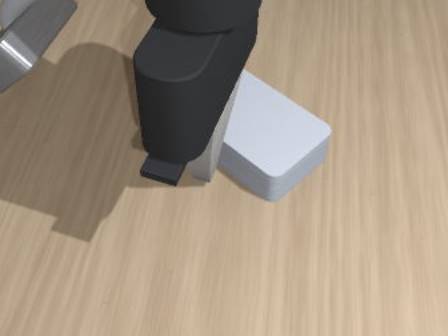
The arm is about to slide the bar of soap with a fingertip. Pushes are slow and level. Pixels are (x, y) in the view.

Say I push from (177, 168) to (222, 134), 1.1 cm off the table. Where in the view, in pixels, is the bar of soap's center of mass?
(251, 129)

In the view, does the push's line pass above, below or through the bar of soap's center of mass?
Above it

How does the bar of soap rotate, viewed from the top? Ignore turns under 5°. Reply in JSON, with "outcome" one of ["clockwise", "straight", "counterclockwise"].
{"outcome": "clockwise"}
